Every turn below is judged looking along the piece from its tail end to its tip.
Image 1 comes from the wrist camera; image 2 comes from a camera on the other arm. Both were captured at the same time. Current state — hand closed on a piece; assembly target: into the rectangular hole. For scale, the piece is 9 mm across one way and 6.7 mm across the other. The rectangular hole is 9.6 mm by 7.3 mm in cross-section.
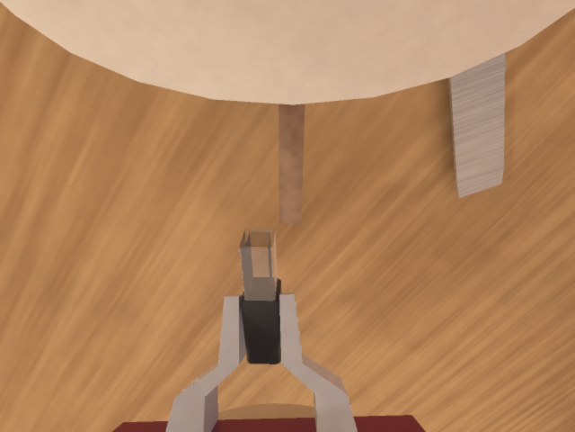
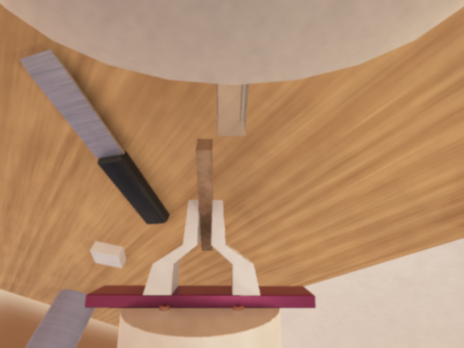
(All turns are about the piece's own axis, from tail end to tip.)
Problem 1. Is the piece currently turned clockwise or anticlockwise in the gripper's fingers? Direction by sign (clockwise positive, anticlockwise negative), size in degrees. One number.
2
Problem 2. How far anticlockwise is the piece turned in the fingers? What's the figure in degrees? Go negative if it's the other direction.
-2
